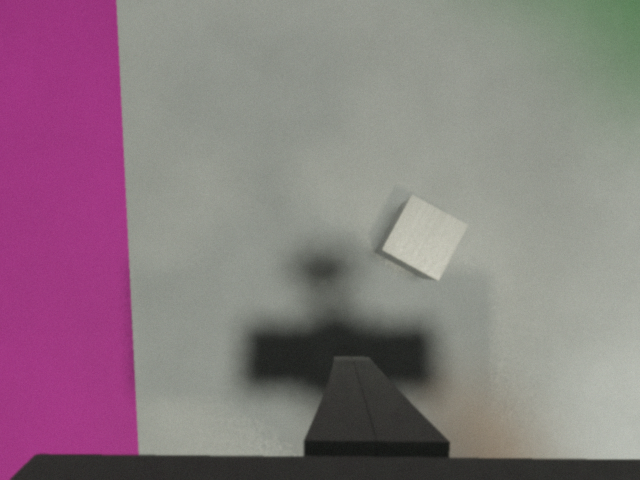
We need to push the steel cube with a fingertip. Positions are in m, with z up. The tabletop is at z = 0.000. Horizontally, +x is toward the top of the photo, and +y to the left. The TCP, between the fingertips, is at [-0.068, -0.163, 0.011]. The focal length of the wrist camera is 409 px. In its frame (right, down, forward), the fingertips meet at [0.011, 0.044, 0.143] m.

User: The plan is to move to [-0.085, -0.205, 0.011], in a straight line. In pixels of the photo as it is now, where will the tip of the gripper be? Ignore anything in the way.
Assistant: [472, 411]

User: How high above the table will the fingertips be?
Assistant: 0.011 m

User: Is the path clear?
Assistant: Yes

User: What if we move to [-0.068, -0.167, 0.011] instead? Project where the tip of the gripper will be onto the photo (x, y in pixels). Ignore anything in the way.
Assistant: [362, 364]

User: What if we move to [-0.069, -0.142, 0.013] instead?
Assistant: [290, 366]
